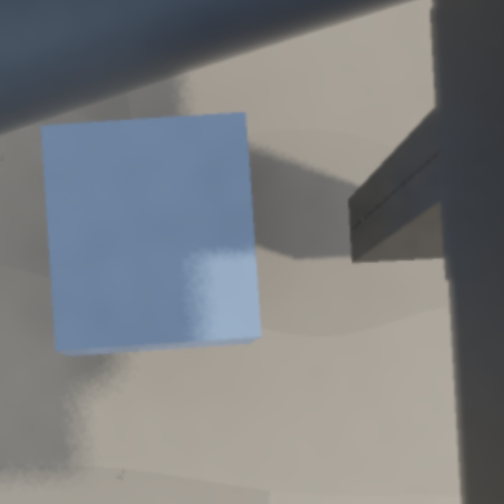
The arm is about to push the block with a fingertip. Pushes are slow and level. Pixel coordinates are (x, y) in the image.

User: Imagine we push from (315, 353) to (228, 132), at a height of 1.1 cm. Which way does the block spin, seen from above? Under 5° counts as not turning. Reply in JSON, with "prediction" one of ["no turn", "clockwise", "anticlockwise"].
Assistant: {"prediction": "anticlockwise"}

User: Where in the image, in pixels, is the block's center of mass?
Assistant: (151, 241)

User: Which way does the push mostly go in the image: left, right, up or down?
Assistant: up
